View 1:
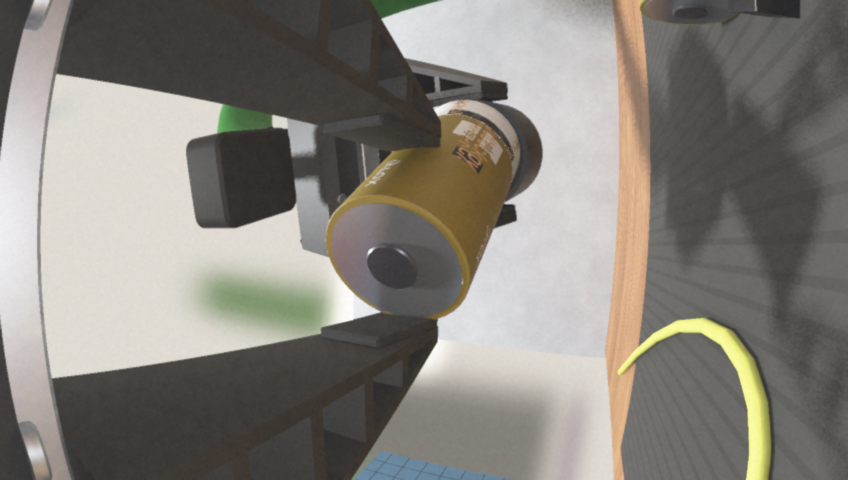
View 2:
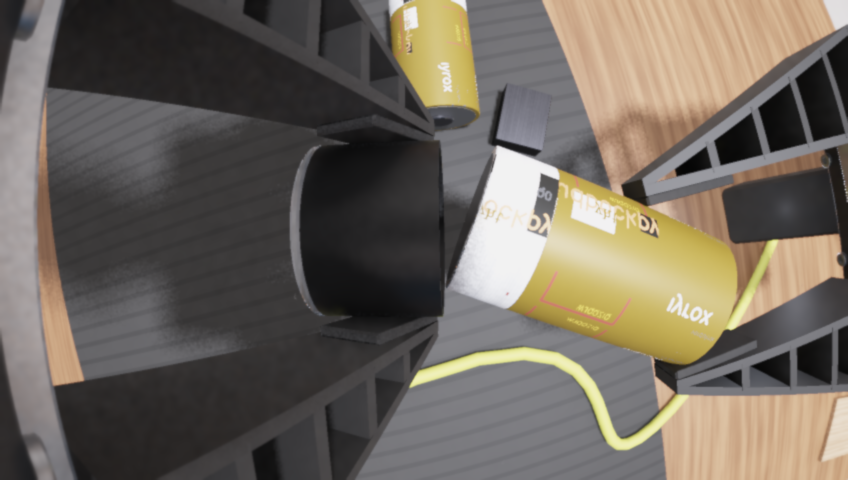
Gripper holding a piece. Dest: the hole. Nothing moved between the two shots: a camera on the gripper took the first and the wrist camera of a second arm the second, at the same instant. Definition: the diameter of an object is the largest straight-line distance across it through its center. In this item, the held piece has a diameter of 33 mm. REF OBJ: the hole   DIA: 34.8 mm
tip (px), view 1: (469, 148)
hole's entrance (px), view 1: (472, 155)
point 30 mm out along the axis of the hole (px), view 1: (434, 162)
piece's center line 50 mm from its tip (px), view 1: (412, 235)
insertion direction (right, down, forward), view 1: [0.44, -0.21, 0.87]
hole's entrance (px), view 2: (442, 228)
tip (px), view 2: (469, 216)
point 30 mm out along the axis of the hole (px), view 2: (577, 225)
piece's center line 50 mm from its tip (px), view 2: (661, 288)
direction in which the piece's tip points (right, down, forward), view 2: [-0.94, -0.34, 0.03]
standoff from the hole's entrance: 6.1 mm
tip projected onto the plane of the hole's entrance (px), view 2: (442, 217)
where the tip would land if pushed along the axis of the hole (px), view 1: (475, 148)
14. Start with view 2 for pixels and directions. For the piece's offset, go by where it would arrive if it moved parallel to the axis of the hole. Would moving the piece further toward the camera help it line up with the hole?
Yes
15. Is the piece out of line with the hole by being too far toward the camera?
No
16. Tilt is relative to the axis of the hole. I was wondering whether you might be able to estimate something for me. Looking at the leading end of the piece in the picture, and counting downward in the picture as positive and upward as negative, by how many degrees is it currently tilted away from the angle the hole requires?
-21°
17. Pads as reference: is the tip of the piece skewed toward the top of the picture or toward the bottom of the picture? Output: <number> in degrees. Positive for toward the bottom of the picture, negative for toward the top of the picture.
-34
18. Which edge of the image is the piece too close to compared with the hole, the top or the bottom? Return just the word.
top
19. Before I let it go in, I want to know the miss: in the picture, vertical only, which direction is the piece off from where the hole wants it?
Up
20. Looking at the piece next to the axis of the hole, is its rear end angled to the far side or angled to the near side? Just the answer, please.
far side
